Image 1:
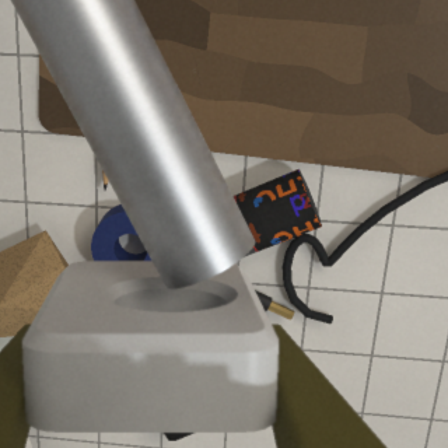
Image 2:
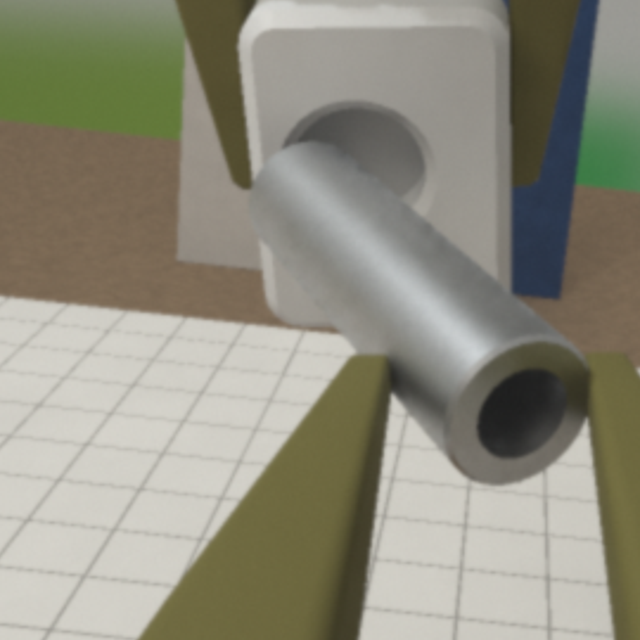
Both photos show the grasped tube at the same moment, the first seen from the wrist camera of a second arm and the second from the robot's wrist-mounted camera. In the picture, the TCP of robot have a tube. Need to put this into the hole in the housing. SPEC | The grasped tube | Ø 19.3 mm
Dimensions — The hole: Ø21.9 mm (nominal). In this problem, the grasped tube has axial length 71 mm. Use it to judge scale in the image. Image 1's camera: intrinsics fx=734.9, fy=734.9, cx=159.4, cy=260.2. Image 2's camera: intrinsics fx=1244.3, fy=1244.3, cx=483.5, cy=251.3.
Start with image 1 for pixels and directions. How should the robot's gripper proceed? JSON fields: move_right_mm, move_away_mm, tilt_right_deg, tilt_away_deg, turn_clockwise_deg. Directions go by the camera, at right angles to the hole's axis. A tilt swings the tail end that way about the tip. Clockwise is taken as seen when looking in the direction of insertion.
{"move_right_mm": -7.5, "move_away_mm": -1.8, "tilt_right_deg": 27, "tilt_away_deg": 3, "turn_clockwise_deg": 0}
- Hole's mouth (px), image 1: (170, 292)
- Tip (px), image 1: (209, 262)
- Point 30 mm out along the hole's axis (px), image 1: (171, 135)
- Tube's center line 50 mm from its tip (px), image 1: (84, 21)
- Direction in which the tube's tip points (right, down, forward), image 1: [0.46, 0.86, 0.23]
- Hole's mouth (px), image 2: (357, 175)
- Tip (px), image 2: (307, 199)
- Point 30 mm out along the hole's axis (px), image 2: (337, 261)
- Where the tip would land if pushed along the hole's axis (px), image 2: (311, 184)
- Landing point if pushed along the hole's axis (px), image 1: (209, 290)
